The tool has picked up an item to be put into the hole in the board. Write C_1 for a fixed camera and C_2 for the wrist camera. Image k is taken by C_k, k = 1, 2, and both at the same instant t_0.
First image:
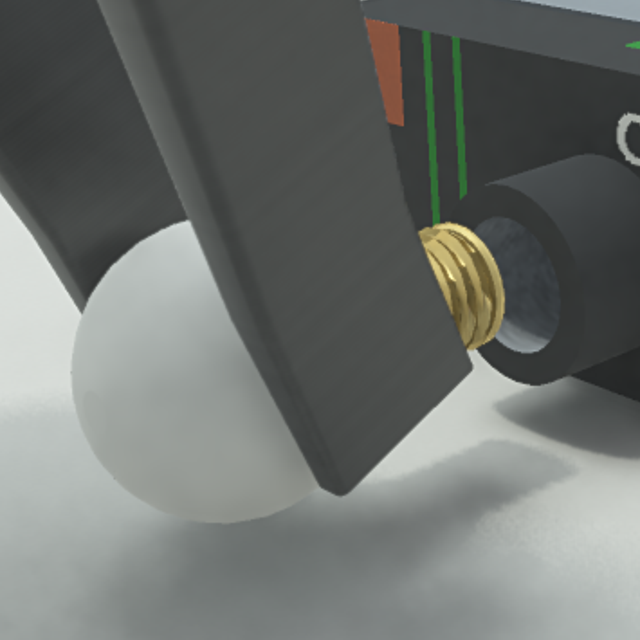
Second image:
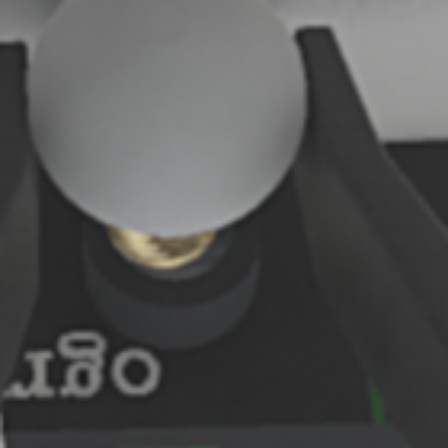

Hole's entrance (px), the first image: (511, 284)
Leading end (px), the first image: (464, 283)
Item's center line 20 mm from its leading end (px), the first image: (317, 334)
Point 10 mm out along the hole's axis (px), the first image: (444, 309)
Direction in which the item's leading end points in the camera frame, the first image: [0.76, -0.17, 0.63]
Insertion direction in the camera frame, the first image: [0.76, -0.17, 0.63]
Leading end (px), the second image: (160, 216)
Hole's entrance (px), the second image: (171, 222)
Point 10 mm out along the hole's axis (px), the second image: (173, 189)
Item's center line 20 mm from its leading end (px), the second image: (162, 144)
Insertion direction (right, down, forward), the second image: [0.12, 0.52, 0.85]
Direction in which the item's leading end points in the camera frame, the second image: [0.12, 0.52, 0.85]
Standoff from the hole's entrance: 8 mm
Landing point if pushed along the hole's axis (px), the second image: (159, 243)
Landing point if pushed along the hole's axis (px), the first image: (521, 263)
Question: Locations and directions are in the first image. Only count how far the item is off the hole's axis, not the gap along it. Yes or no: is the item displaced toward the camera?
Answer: Yes
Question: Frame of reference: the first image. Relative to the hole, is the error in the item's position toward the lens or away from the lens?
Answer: Toward the lens
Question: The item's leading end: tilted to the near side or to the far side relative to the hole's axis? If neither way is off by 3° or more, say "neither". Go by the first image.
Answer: neither
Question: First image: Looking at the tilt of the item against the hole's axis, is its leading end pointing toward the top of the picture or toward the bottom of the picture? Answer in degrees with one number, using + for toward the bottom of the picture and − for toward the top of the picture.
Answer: 0
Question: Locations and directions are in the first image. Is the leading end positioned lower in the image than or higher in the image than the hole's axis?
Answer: Higher
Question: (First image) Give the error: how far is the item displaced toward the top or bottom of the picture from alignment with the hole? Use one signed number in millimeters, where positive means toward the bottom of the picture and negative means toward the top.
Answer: -2 mm
